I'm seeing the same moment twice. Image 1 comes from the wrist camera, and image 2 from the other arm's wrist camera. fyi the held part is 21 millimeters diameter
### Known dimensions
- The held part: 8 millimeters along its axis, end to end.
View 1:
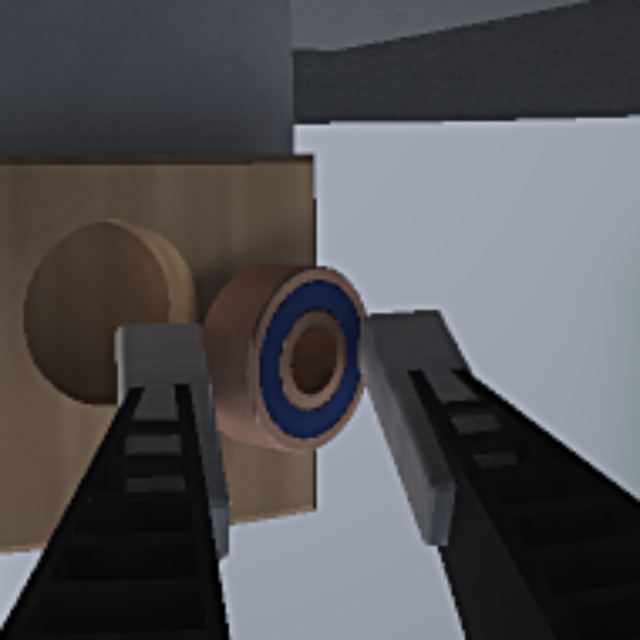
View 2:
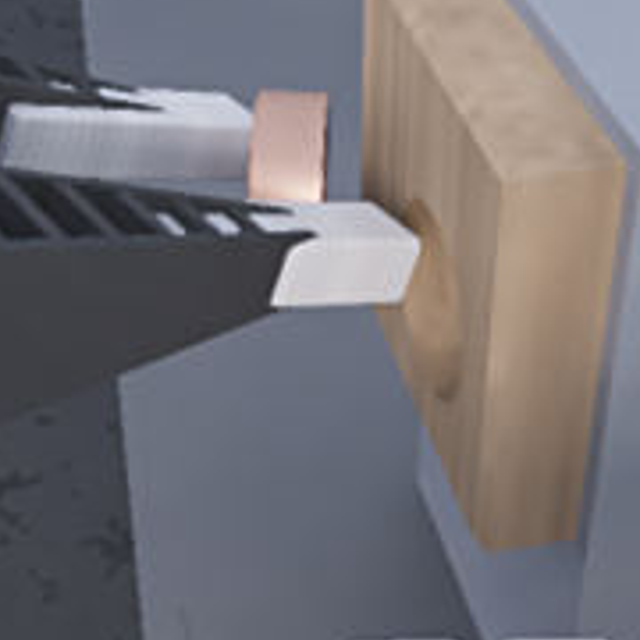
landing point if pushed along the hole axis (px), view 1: (232, 346)
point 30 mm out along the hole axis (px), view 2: (144, 341)
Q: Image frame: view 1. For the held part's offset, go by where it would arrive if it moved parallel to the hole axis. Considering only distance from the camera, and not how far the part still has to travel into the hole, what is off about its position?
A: It is too far from the camera
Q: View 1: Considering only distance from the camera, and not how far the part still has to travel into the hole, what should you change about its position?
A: Move it closer to the camera
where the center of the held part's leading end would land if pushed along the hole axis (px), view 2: (389, 179)
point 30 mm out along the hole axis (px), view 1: (241, 343)
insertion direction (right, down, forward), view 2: [0.98, -0.13, 0.12]
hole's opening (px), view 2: (429, 299)
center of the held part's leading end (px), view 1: (263, 353)
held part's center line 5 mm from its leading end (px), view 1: (296, 357)
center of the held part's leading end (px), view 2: (324, 188)
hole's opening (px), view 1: (113, 314)
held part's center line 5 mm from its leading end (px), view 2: (278, 186)
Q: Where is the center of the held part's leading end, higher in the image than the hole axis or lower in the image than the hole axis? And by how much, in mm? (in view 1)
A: 0.5 mm lower
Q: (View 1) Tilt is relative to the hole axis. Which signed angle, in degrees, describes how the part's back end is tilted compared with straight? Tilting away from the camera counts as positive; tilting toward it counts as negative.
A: +17°
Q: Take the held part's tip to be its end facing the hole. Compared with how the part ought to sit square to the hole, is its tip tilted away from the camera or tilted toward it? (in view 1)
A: Toward it
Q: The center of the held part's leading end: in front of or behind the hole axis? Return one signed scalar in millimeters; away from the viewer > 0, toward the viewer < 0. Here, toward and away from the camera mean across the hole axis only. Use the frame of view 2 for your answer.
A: 9.1
